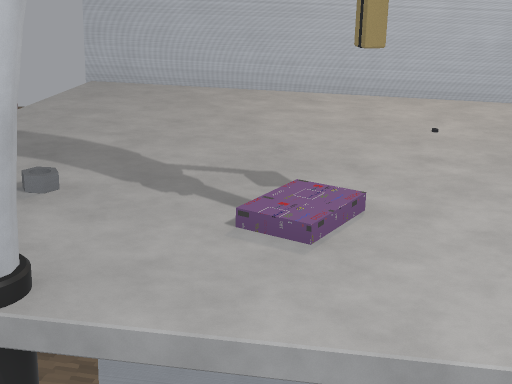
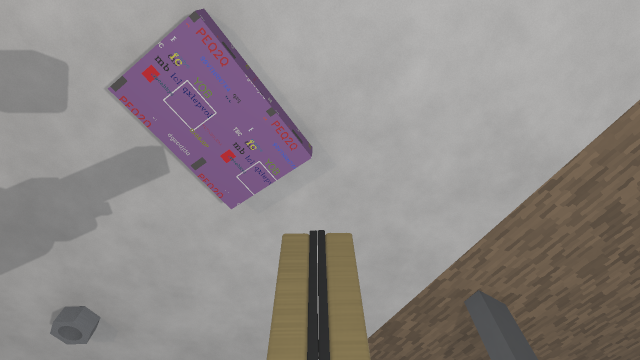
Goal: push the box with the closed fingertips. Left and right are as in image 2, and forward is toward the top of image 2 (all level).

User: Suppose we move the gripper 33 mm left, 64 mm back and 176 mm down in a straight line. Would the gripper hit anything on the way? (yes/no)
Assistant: yes
